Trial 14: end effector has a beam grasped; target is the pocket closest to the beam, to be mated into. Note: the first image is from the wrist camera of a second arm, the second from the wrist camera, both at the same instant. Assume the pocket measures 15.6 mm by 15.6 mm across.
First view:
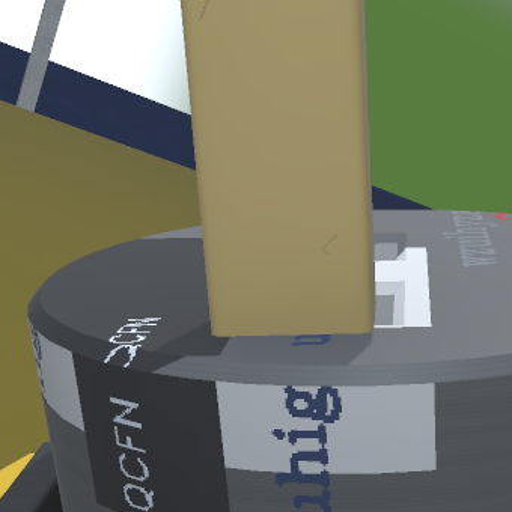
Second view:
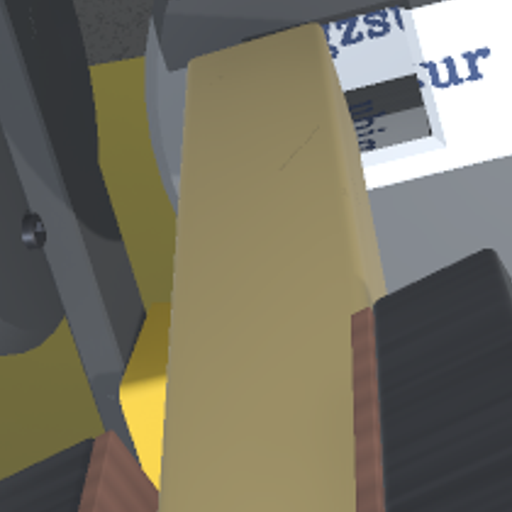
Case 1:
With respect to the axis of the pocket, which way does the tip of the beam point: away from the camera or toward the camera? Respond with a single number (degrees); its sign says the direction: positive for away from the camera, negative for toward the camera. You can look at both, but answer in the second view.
1

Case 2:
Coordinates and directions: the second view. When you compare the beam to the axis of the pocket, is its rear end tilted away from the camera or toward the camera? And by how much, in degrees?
Toward, 1 degree

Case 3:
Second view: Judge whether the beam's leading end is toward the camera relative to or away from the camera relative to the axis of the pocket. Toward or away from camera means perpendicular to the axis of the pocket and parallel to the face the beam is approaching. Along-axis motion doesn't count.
Away

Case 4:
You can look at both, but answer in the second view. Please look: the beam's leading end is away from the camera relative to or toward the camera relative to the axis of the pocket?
Away

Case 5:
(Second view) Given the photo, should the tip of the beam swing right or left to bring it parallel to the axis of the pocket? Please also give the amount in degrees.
Right, 3 degrees

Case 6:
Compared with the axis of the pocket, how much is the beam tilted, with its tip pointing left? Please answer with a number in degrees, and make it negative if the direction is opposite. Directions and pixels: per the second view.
3
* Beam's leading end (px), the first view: (299, 317)
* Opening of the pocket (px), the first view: (319, 303)
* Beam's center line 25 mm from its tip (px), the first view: (282, 47)
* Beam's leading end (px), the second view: (273, 103)
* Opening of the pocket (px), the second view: (346, 94)
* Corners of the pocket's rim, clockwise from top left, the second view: (255, 46), (398, 9), (433, 140), (296, 174)
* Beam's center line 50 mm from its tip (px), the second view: (291, 350)
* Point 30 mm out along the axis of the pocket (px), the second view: (350, 224)
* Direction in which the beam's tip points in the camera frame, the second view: [-0.06, -0.42, 0.90]
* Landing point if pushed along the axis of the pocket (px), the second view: (273, 100)
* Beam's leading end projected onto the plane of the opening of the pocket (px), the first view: (299, 323)

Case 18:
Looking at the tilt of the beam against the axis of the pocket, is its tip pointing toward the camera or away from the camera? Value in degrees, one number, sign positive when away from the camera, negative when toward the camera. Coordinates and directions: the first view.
-3

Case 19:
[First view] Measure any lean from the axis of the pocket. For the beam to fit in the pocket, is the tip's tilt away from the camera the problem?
No

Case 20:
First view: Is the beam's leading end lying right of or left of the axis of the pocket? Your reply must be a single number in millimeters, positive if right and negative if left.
-2
